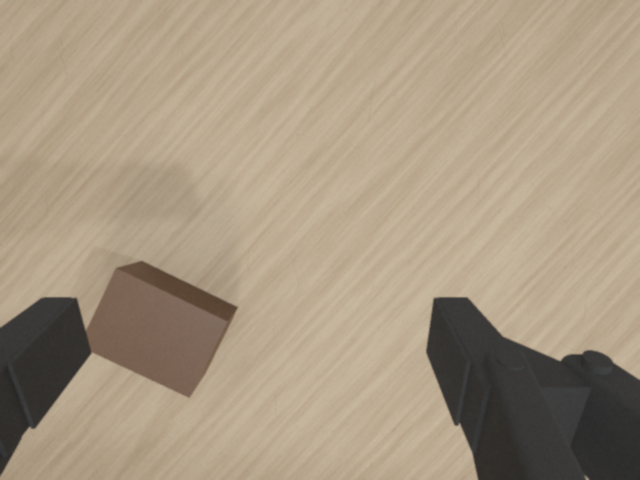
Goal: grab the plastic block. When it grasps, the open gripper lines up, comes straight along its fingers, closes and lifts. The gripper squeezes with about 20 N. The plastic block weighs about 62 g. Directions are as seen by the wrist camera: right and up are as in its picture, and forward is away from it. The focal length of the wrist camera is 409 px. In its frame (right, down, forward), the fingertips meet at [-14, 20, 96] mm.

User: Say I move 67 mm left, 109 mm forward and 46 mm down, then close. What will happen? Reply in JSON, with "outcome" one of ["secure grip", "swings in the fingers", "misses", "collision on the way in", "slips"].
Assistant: {"outcome": "slips"}

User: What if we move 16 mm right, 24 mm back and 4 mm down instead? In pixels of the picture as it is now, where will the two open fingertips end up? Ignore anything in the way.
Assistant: [98, 378] and [552, 376]

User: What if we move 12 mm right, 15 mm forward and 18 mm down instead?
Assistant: [162, 382] and [459, 381]
